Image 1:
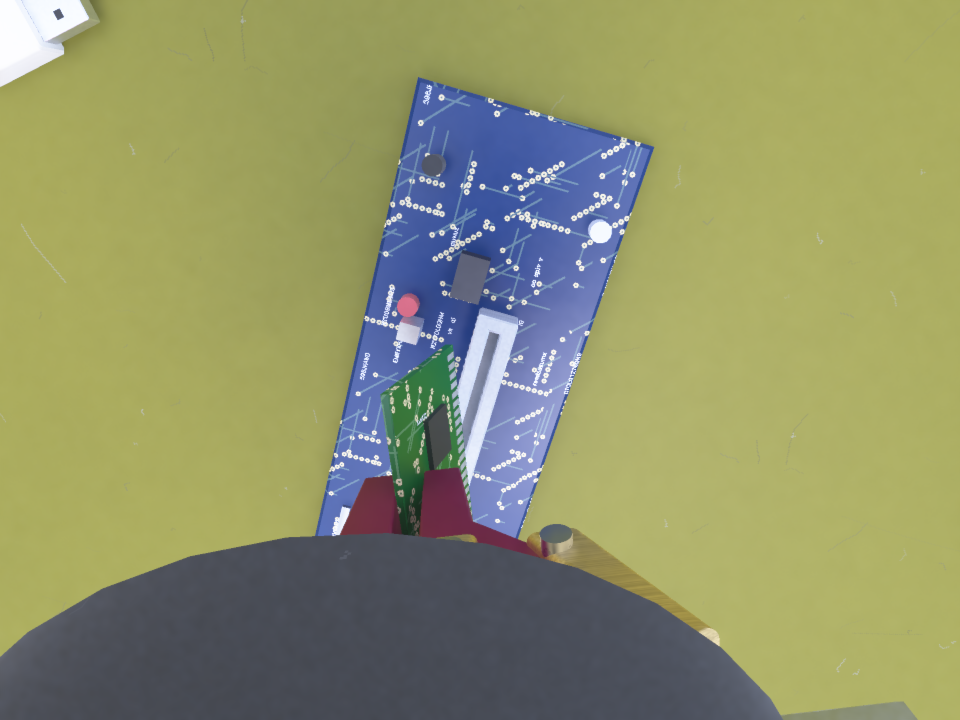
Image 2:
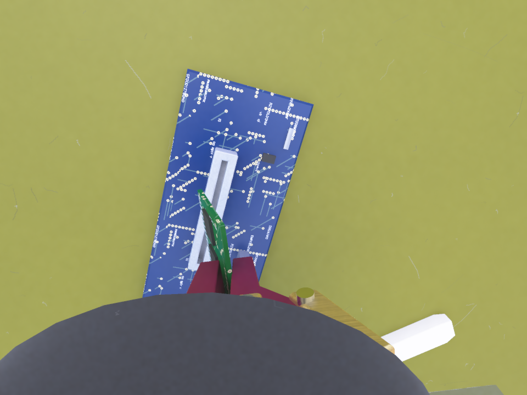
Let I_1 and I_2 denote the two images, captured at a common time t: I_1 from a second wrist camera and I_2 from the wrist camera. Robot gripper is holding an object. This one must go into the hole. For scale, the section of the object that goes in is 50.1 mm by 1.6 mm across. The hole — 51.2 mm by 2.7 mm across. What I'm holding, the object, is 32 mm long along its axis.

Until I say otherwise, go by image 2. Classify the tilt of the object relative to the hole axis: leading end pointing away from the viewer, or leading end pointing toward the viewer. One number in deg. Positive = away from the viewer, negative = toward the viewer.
-1
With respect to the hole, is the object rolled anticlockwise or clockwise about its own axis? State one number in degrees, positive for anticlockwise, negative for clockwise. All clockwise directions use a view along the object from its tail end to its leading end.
22
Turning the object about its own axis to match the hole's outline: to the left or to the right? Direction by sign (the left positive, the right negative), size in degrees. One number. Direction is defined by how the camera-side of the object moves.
-22
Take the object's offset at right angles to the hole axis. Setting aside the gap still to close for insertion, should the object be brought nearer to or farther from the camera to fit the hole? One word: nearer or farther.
nearer
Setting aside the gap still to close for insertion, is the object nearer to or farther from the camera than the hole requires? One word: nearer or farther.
farther
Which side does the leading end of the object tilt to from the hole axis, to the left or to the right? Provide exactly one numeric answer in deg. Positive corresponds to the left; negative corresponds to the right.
14
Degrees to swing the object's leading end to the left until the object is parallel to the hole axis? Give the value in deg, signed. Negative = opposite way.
-14
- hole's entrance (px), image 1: [466, 427]
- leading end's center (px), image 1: [462, 456]
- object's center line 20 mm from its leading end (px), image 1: [428, 501]
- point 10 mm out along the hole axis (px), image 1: [463, 445]
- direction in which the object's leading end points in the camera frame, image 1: [0.29, -0.28, 0.92]
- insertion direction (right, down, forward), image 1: [0.05, -0.32, 0.95]
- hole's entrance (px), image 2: [211, 215]
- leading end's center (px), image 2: [210, 248]
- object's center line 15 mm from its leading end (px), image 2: [219, 268]
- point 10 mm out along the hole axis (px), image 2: [211, 224]
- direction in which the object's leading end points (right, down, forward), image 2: [-0.36, -0.35, 0.86]
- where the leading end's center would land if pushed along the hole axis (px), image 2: [210, 223]
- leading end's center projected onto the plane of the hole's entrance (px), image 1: [469, 413]
